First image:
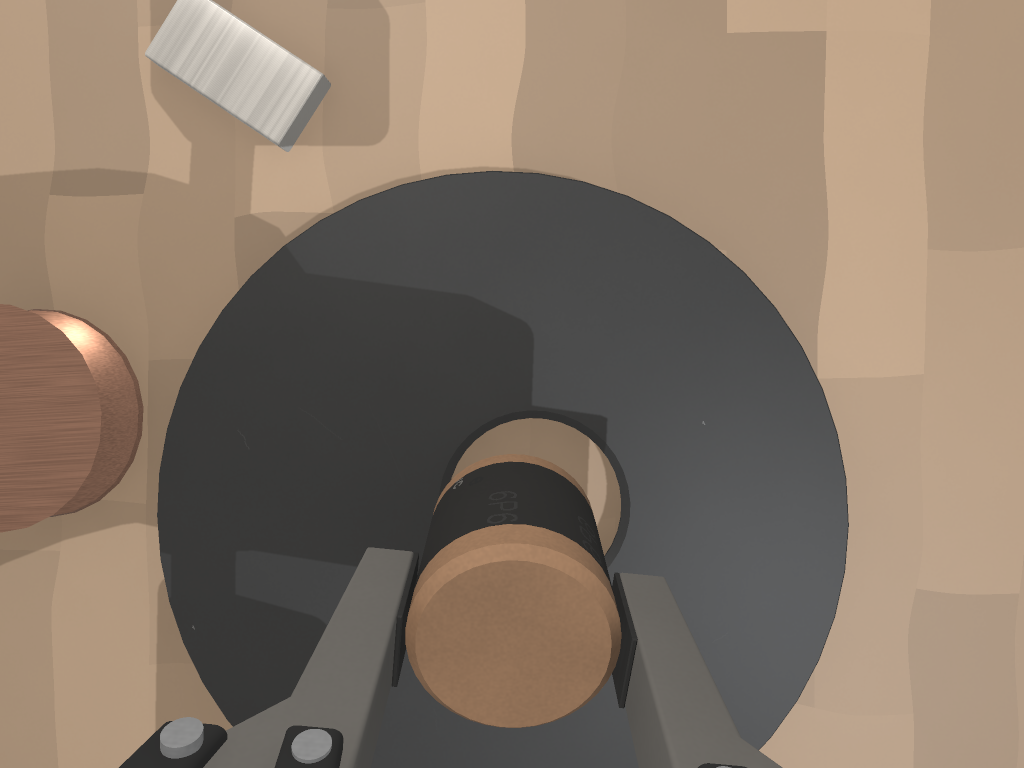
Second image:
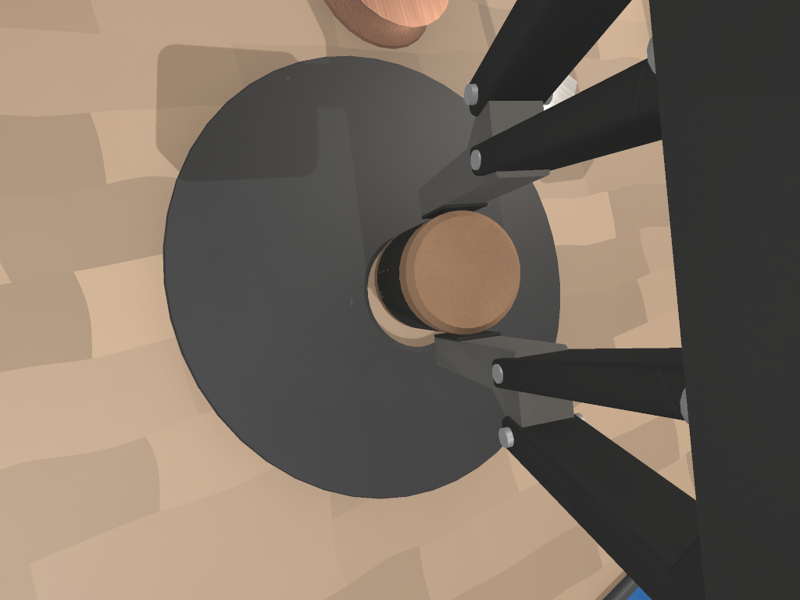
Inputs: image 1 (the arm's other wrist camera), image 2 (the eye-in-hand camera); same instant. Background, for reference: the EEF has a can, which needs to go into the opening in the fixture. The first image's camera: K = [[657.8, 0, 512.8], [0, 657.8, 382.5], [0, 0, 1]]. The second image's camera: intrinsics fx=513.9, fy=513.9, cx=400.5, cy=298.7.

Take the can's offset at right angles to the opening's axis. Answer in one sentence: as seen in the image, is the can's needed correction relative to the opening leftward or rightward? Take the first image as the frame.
Its needed correction is rightward.
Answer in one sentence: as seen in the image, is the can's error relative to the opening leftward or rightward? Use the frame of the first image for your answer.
Its error is leftward.
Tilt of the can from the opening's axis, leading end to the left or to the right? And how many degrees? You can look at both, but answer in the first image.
3° left
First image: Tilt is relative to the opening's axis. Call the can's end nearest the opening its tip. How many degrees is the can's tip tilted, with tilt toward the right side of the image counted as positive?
-3°
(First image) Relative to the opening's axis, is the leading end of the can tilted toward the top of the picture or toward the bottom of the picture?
Up
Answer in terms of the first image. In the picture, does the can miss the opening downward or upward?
It misses downward in the picture.
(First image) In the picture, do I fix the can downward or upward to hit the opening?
Fix it upward in the picture.
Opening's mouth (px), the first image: [533, 506]
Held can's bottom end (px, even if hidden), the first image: [513, 525]
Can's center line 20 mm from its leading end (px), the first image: [513, 572]
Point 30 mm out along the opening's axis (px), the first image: [529, 537]
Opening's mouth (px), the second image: [418, 292]
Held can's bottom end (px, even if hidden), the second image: [421, 278]
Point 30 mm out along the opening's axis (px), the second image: [463, 280]
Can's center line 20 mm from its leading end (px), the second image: [440, 276]
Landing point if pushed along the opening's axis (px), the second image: [409, 282]
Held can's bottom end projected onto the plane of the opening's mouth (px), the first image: [515, 516]
